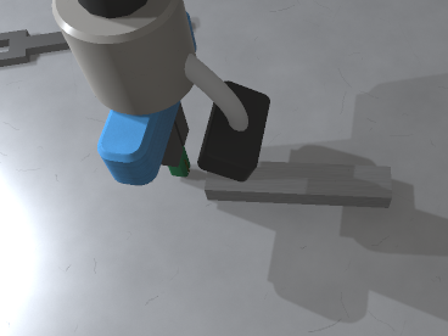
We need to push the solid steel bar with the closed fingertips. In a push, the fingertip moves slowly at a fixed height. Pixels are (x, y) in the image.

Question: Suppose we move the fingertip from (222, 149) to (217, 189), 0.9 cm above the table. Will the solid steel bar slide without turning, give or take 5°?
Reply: No.

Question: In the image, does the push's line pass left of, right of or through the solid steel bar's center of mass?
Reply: Left of it

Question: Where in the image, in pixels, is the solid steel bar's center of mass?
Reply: (298, 183)

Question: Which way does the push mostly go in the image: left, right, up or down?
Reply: down
